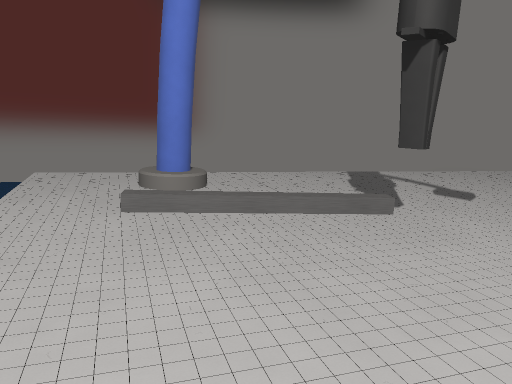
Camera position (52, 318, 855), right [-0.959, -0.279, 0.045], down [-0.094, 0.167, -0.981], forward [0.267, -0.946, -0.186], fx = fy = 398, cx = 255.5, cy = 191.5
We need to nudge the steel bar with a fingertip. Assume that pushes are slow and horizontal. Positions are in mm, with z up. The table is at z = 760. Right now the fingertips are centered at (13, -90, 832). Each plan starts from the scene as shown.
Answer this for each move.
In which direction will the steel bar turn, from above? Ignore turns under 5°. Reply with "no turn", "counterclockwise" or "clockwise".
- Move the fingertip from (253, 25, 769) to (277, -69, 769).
clockwise
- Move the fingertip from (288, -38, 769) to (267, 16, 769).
counterclockwise
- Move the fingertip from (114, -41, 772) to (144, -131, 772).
counterclockwise
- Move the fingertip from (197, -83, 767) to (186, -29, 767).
counterclockwise
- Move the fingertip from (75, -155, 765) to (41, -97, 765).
clockwise
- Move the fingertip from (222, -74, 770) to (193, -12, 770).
counterclockwise
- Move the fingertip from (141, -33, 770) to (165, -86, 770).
clockwise
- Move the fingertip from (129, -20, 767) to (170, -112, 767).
counterclockwise
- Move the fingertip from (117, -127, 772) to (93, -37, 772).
clockwise
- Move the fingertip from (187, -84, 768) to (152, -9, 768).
counterclockwise
